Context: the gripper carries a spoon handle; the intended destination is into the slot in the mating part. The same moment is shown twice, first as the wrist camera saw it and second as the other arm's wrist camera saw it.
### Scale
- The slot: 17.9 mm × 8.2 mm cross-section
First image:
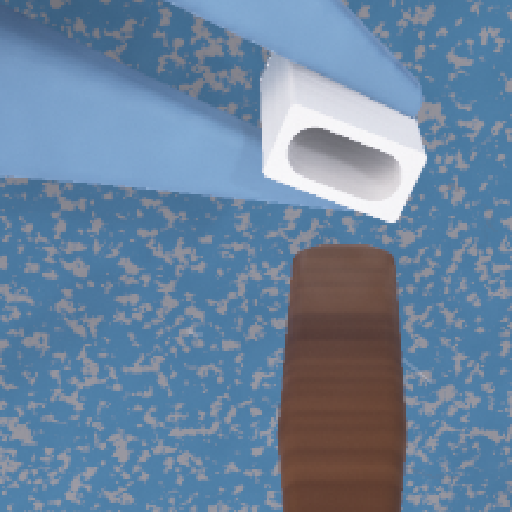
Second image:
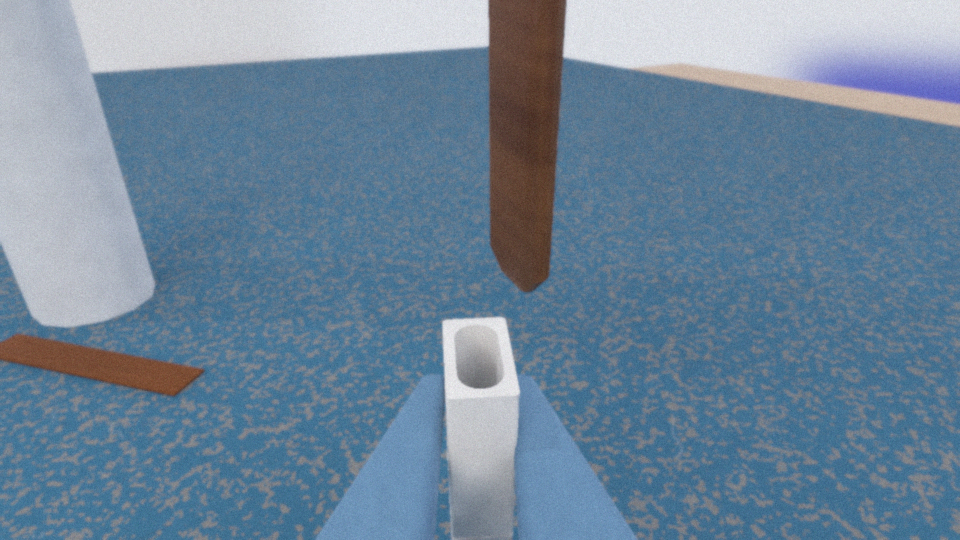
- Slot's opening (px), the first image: [345, 165]
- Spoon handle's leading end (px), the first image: [343, 253]
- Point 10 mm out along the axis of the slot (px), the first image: [349, 193]
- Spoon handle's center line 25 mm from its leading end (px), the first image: [343, 333]
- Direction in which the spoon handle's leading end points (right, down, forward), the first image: [0.00, -0.50, 0.87]
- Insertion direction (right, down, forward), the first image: [-0.06, -0.55, 0.84]
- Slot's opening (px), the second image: [478, 354]
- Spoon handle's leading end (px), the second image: [518, 278]
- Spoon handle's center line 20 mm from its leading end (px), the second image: [520, 170]
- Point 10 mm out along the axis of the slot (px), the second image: [478, 308]
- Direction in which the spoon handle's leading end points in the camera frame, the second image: [0.02, 0.81, 0.59]
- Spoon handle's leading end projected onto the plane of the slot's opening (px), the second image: [515, 346]
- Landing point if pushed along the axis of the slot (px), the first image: [337, 208]
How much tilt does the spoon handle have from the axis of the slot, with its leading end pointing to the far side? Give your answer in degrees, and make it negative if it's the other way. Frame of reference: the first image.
4
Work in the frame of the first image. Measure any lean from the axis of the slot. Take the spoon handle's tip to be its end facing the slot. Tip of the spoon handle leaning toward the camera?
No
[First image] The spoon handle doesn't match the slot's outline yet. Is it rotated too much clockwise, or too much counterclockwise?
It's rotated too much counterclockwise.
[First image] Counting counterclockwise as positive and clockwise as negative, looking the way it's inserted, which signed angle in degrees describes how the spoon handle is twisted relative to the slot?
23°
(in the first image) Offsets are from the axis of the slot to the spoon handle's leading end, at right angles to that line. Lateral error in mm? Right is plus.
-2.0 mm
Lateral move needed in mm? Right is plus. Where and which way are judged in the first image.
2.0 mm
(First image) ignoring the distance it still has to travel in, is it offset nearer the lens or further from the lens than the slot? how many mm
further from the lens, 6.8 mm
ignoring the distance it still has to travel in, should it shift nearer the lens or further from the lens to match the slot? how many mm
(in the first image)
nearer the lens, 6.8 mm
